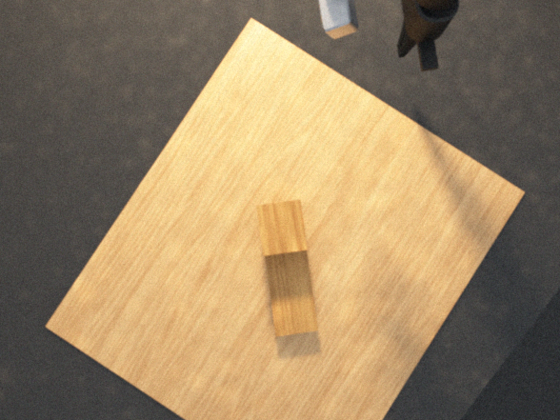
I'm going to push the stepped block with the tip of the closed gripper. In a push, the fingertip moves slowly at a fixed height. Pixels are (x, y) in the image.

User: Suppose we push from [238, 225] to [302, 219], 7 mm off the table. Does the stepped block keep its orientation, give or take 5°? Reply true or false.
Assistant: false
